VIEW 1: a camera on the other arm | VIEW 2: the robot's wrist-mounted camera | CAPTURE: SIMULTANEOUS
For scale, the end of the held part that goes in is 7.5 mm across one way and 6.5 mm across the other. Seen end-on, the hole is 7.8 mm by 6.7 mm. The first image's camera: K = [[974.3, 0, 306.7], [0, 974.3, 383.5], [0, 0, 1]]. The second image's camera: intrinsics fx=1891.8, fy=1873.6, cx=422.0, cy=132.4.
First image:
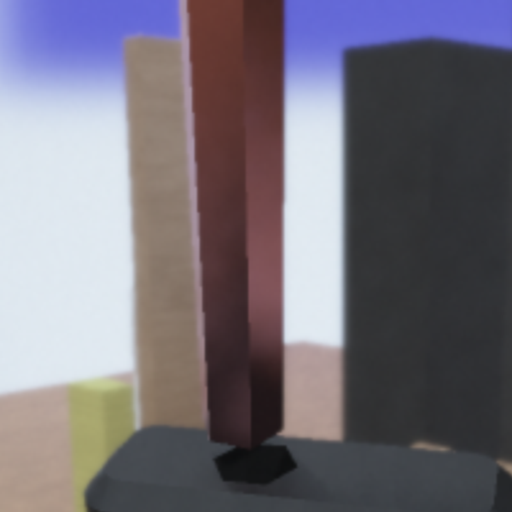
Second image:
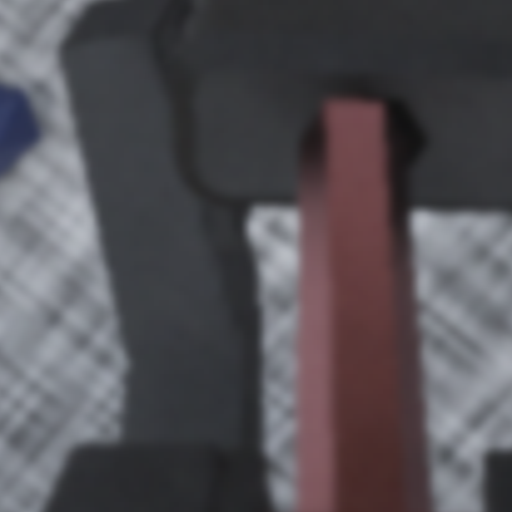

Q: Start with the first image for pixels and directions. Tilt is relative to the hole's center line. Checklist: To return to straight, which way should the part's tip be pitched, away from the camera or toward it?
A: The tip should be pitched 10° toward the camera.

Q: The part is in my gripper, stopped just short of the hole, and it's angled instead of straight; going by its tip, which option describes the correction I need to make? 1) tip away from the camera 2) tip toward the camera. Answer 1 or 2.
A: 2

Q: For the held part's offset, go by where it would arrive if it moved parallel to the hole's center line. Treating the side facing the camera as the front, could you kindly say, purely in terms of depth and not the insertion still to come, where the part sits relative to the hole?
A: Behind it

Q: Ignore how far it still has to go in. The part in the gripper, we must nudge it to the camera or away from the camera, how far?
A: To the camera, 1.8 mm.

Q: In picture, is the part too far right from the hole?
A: No

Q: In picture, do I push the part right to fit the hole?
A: Yes

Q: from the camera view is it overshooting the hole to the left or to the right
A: to the left

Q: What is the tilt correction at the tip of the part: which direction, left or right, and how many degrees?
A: Right, 2°

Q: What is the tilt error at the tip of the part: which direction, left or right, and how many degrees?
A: Left, 2°

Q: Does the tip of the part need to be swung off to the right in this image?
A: Yes.
